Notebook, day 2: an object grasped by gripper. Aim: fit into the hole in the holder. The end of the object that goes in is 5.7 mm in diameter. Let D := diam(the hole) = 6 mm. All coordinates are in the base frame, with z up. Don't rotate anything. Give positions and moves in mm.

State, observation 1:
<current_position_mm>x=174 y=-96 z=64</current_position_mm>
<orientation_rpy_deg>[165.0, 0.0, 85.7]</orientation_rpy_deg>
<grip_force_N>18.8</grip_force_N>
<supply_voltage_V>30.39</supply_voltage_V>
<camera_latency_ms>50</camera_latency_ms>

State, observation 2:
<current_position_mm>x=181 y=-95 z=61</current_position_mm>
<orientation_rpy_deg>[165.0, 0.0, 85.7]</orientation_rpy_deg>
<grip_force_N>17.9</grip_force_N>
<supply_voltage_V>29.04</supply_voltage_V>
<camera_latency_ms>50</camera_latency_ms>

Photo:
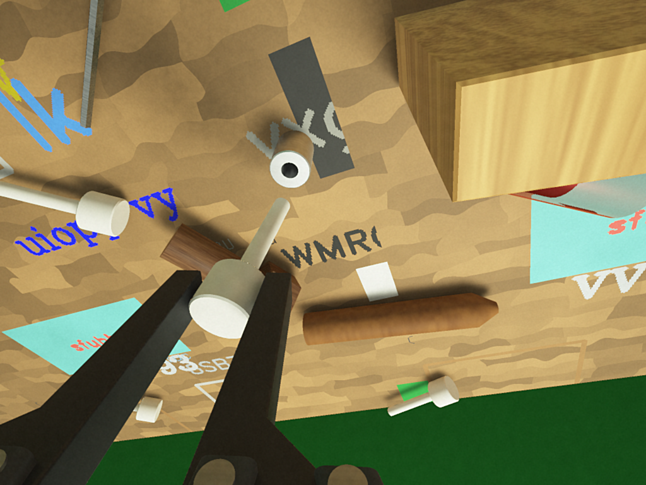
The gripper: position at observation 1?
x=174 y=-96 z=64
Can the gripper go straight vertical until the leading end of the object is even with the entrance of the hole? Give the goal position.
x=181 y=-95 z=59
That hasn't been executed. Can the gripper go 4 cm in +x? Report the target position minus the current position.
x=40 y=0 z=0
